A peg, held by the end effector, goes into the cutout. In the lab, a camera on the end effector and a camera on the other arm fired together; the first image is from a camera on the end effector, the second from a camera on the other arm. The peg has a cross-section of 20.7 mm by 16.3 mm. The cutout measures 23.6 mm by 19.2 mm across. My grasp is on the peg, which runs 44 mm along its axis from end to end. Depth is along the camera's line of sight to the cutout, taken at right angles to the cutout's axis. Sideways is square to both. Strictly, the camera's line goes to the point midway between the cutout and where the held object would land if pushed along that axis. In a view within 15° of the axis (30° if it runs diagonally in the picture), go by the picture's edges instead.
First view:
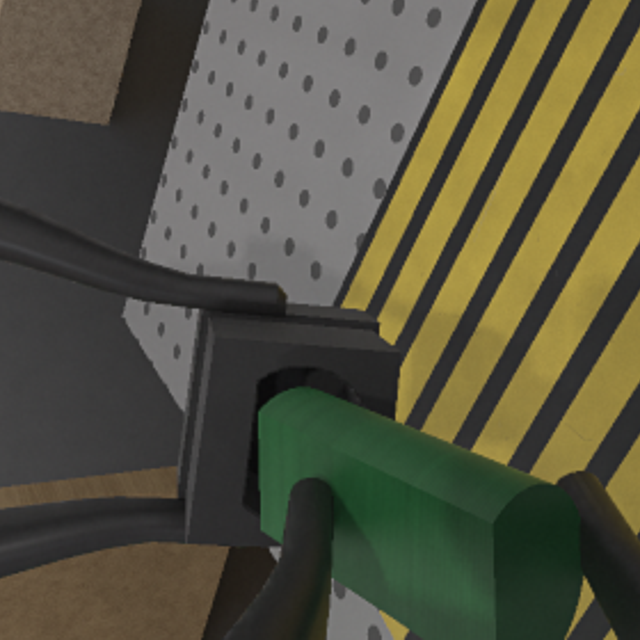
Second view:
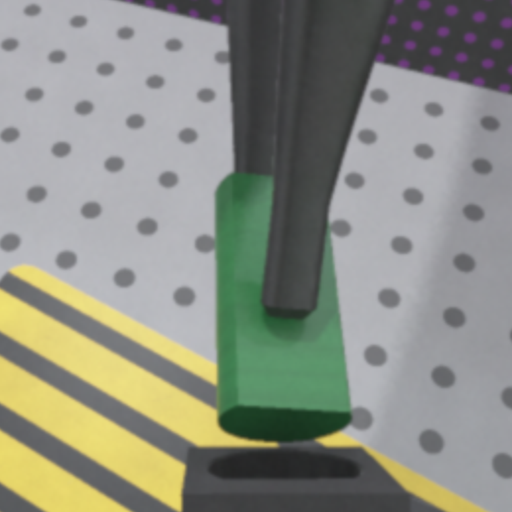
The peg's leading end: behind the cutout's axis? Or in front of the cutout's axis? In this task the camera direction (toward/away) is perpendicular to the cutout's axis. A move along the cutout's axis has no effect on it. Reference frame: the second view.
in front
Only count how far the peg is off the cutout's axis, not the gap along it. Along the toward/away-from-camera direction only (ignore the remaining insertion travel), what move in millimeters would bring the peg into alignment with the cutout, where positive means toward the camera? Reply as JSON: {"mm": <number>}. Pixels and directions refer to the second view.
{"mm": -2}
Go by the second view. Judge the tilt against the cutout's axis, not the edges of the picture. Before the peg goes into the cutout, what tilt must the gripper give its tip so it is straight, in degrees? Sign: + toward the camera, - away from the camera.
-29°
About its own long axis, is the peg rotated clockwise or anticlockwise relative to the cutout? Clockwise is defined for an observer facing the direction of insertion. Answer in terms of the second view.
anticlockwise
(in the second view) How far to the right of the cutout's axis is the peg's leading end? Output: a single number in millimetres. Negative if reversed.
0
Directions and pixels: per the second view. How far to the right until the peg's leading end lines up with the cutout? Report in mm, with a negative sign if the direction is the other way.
0
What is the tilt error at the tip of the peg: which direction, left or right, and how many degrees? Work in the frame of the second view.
Right, 3°
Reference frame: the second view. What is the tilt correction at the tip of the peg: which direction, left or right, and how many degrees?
Left, 3°
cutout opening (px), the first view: (298, 444)
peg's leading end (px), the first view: (292, 458)
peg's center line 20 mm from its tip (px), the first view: (383, 506)
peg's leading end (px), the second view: (284, 421)
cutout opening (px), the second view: (283, 466)
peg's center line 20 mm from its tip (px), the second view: (276, 307)
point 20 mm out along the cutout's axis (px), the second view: (281, 337)
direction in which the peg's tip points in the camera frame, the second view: [0.00, 0.84, -0.54]
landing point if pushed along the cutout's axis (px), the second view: (285, 469)
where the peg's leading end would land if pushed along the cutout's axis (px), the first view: (286, 444)
